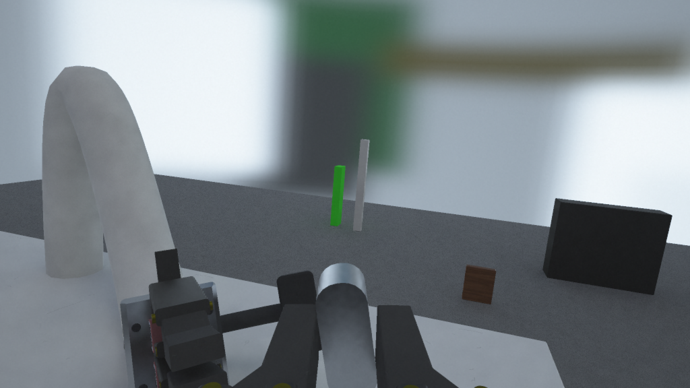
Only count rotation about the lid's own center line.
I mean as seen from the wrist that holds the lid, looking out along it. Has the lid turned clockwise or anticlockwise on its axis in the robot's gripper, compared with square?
anticlockwise
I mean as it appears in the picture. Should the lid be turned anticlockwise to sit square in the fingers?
no
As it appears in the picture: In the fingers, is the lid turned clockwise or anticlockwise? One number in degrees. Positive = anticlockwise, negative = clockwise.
8
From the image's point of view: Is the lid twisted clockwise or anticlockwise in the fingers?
anticlockwise
